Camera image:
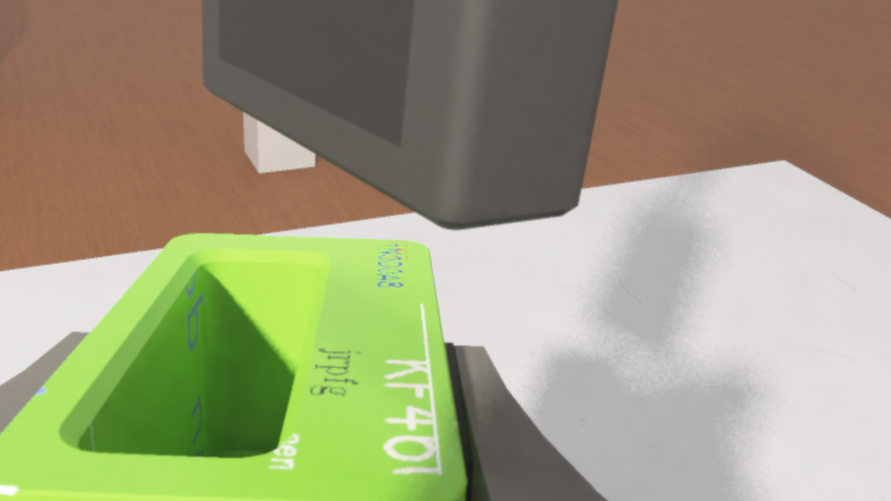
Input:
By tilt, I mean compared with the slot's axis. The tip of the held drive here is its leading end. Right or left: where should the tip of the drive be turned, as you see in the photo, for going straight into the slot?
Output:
right

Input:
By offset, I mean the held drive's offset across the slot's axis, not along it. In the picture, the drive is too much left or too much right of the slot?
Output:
Too much right

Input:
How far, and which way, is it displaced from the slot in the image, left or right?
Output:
13.5 mm right

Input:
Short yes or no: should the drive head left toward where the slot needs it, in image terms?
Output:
Yes

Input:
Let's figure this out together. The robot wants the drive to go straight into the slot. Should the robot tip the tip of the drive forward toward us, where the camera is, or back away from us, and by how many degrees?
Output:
Forward toward us, 5 degrees.

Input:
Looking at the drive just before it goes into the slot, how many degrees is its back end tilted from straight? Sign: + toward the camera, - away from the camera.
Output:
+5°
